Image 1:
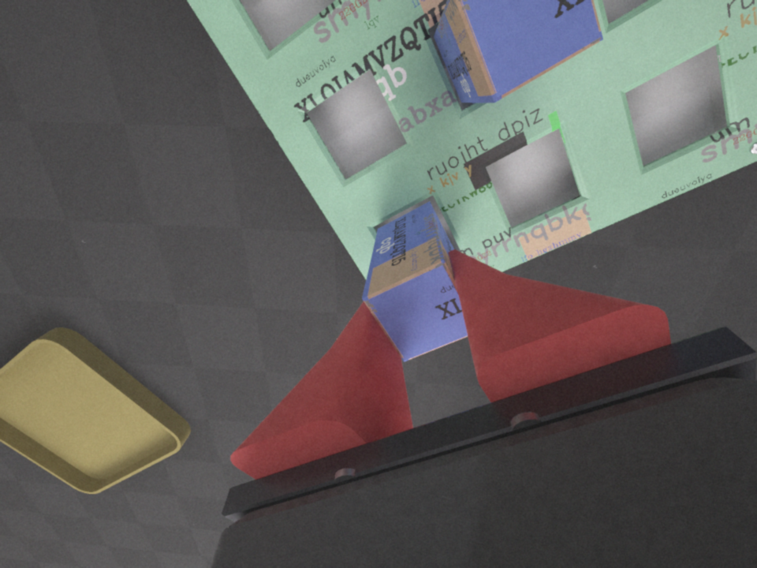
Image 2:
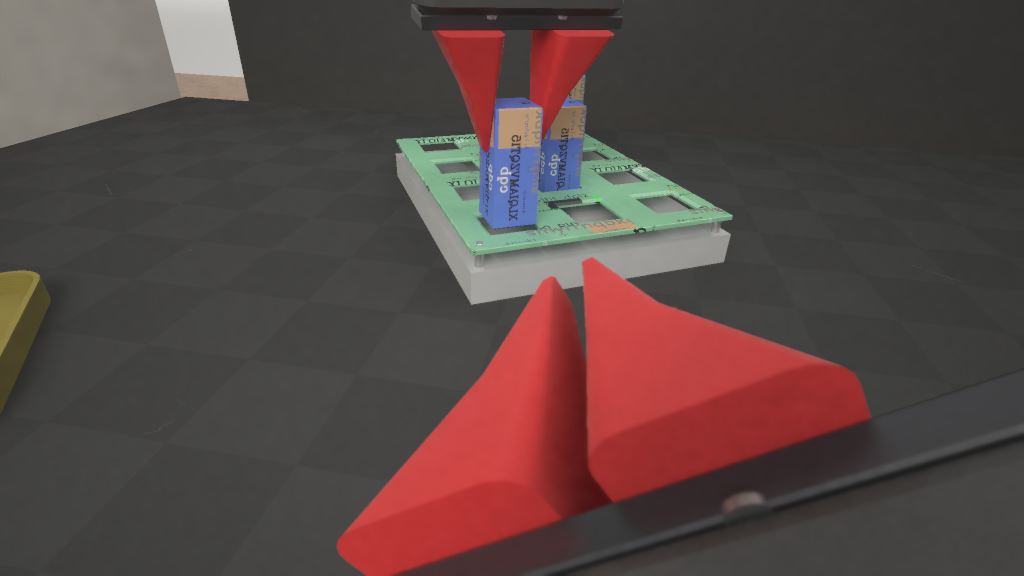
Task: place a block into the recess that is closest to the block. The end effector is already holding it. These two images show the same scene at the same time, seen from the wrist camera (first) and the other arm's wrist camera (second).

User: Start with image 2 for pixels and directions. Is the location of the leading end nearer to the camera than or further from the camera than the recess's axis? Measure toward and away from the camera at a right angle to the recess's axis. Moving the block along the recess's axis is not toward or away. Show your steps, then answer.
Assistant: Image 2: leading end at (507, 219), recess at (507, 220)
Image 1: leading end at (416, 239), recess at (417, 240)
Let g be the gap along the axis, d the offset away from image 2's camera, and s the offset to the right in image 2
s ≈ -0.4 mm
In image 2 it looks 0.6 mm out along the axis: 0.92 g + 0.39 d = 0.6
In image 1 it looks -0.8 mm out along the axis: 0.35 g - 0.94 d - 0.06 s = -0.8
Solving: g = 0.2 mm, d = 1.0 mm
Answer: Further
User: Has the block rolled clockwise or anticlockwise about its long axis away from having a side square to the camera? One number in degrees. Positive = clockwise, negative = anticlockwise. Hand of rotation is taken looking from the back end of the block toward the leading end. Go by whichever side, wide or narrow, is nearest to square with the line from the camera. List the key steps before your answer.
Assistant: Across its leading end, its midline runs from (487, 221) to (526, 216)
Square to the camera, that would run from (486, 218) to (527, 219)
So it's rolled about 21° anticlockwise
Answer: -21
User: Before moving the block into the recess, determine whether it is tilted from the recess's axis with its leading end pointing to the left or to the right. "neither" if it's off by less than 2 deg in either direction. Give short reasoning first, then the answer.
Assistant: Leading end at (507, 219)
50 mm back along its center line: (509, 130)
If it were straight, that would be at (509, 130)
The difference has a component of 0.9 px to the right
At about 1.92 px/mm, that's 0.9 / 1.92 = 0.5 mm
Its back end leans asin(0.5 / 50) = 1° that way, so its leading end points to the left
Answer: neither
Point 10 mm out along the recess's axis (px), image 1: (418, 249)
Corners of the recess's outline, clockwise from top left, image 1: (372, 228), (433, 196), (461, 253), (403, 280)
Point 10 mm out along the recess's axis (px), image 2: (508, 203)
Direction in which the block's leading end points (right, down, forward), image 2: [-0.04, 0.86, 0.51]
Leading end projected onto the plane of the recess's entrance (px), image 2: (507, 219)
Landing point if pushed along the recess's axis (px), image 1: (416, 238)
